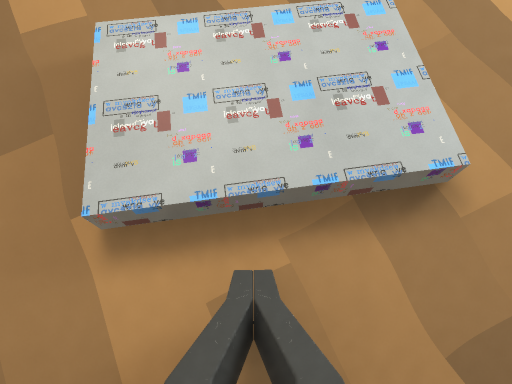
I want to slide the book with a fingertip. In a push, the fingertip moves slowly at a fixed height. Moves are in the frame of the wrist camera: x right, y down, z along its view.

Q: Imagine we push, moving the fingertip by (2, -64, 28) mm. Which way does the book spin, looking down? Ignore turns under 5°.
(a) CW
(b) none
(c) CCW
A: b
